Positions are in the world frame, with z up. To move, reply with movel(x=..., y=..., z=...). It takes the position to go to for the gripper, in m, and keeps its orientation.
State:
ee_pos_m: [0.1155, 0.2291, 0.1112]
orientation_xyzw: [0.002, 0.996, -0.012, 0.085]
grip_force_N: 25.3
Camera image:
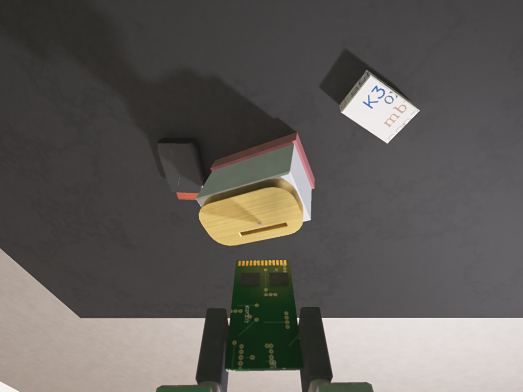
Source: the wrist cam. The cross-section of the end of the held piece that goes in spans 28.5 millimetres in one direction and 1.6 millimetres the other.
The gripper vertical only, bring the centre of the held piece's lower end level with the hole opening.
movel(x=0.1155, y=0.2291, z=0.0936)
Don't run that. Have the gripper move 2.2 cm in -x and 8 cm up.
movel(x=0.0935, y=0.2291, z=0.1912)
